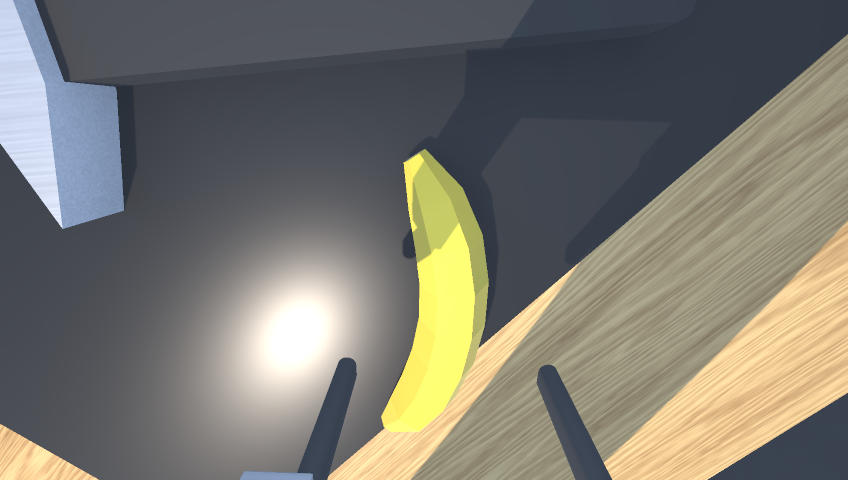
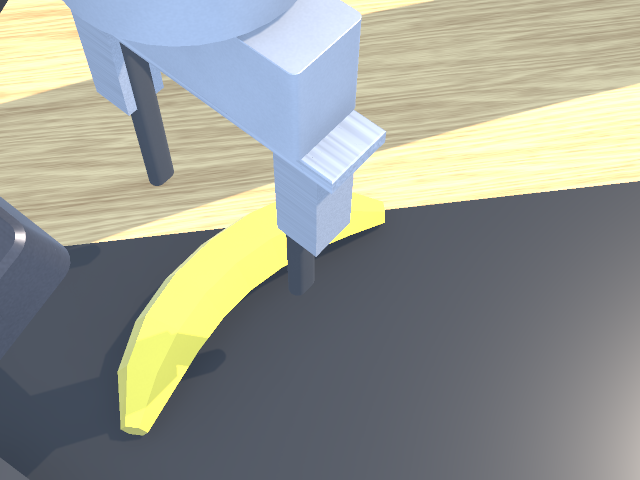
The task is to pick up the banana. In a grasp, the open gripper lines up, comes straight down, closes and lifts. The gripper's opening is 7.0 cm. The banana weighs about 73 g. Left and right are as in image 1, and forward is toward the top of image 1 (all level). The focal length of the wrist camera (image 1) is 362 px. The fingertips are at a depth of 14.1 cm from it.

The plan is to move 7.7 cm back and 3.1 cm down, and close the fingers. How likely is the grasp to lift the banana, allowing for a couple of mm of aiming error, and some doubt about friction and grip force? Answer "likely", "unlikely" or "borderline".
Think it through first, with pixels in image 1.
Open fingertips: (376, 449) and (506, 454)
Their height above the table: 1.7 cm
Way in: clear.
Between the pads: nothing. They close 0.7 cm short of it.
Answer: unlikely

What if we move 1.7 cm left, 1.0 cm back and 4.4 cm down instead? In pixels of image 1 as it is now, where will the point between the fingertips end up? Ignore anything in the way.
(408, 331)

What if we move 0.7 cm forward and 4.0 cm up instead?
(453, 444)

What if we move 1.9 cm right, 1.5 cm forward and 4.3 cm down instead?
(482, 288)
